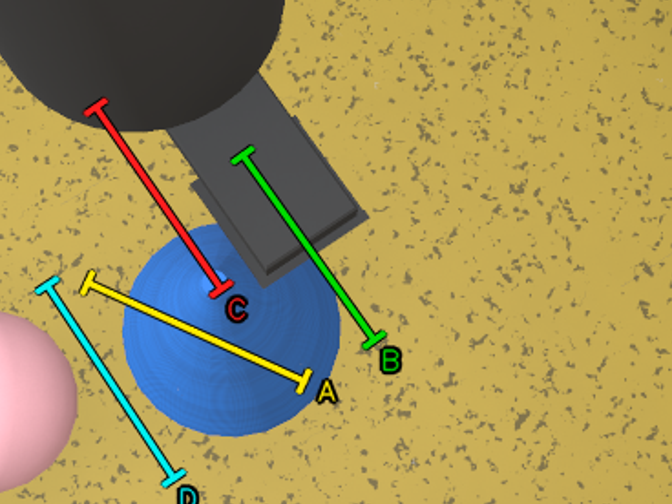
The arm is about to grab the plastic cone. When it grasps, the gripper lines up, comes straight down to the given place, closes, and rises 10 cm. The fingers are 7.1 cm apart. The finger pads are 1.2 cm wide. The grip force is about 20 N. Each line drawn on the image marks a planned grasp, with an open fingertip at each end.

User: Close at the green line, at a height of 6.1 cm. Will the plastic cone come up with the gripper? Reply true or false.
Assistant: false
